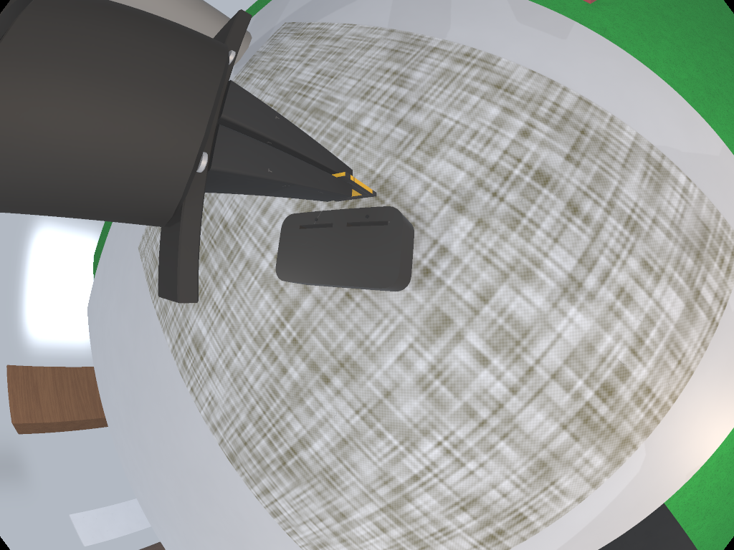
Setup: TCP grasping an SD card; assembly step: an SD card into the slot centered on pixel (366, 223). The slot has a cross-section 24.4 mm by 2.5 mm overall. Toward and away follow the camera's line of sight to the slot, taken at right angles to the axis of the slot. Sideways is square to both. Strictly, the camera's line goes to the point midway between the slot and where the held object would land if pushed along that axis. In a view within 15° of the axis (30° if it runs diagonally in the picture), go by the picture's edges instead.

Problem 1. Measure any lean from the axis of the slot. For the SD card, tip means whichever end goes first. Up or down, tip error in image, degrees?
Up 5°
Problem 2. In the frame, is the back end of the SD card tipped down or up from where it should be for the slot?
down
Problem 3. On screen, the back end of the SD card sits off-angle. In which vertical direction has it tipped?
Down
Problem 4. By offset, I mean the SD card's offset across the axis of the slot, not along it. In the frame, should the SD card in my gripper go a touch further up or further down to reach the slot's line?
down
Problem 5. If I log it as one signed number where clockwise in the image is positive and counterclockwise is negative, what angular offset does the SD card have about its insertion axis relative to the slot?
-2°
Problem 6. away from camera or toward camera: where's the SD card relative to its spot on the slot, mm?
away from camera, 10.8 mm
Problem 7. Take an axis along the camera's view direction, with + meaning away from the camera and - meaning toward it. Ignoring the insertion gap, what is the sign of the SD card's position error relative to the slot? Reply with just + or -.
+
